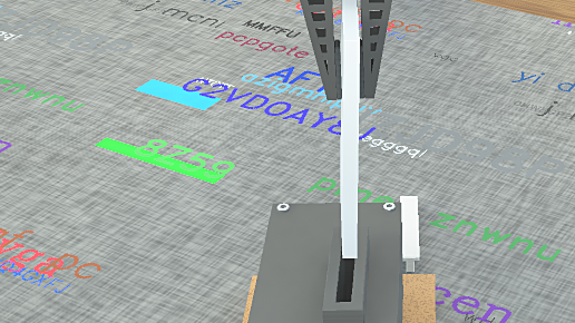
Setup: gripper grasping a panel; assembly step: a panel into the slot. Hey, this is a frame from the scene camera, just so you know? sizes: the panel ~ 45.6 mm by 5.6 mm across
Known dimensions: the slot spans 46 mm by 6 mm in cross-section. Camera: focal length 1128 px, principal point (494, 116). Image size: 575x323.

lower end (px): (348, 225)
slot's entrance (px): (346, 265)
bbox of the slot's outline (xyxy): [335, 232, 357, 301]
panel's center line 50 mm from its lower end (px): (349, 119)
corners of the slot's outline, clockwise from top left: (343, 232), (357, 232), (351, 301), (335, 301)
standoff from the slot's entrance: 10.8 mm
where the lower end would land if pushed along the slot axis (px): (349, 246)
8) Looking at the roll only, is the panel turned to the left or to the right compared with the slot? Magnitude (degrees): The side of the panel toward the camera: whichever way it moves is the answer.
right, 5°
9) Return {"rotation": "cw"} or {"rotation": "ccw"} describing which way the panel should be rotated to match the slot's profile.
{"rotation": "cw"}
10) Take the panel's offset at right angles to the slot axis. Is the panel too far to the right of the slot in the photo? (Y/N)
Y
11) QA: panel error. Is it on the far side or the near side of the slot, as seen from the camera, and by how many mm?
Far side, 13.0 mm
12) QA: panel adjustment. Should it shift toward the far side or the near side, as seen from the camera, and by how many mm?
Near side, 13.0 mm
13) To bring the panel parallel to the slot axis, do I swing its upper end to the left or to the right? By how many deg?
left, 3°
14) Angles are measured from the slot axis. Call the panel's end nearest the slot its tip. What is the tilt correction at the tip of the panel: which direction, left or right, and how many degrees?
Right, 3°
